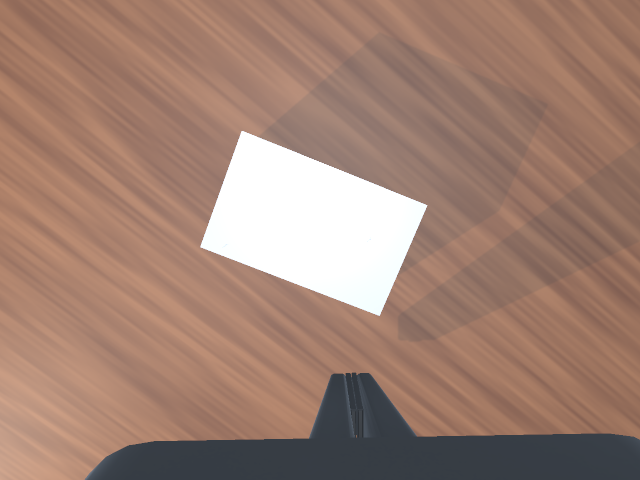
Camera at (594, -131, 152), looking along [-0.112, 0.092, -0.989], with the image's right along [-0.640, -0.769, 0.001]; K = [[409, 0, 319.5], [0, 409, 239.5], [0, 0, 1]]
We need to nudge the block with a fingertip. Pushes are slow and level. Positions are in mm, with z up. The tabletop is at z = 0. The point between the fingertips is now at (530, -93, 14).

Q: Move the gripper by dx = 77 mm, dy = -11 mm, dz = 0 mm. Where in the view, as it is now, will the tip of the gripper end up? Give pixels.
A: (232, 199)

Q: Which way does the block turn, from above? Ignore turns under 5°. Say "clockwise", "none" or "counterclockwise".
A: clockwise
